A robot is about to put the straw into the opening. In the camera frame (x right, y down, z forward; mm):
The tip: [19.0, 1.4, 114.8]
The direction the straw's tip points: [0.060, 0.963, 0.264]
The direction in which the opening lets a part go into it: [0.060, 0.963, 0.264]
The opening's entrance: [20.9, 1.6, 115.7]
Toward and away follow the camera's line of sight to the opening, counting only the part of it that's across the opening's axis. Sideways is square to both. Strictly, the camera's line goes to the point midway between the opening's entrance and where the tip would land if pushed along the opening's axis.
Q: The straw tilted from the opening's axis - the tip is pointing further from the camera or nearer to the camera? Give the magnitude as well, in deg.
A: 0 degrees
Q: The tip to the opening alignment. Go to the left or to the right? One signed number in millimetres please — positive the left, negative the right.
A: -1.7
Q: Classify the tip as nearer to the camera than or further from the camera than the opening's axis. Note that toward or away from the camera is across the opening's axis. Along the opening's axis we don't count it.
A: nearer
